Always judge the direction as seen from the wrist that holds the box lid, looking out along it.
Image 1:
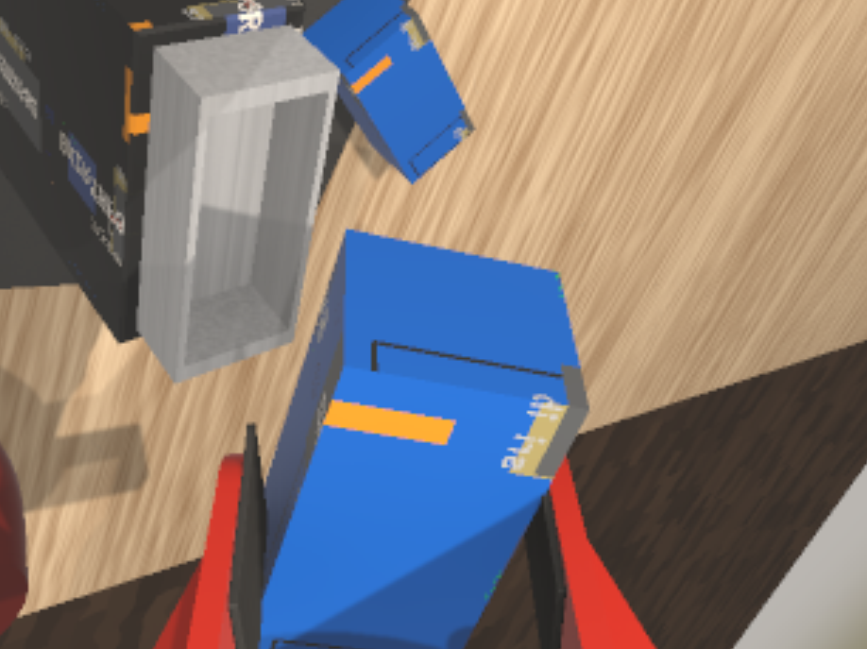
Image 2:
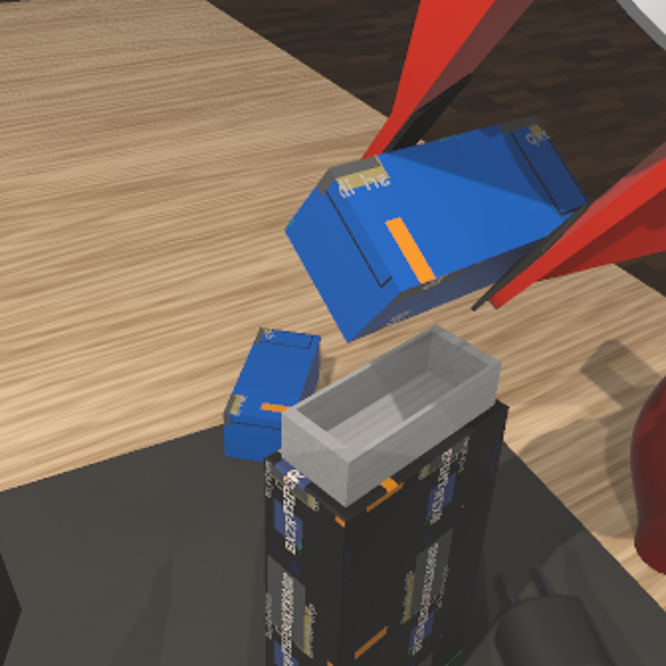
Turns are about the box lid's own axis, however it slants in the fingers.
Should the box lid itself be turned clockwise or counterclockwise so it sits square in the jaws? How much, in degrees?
Counterclockwise, 16.8 degrees
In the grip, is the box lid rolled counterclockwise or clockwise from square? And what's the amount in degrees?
Clockwise, 16.8 degrees
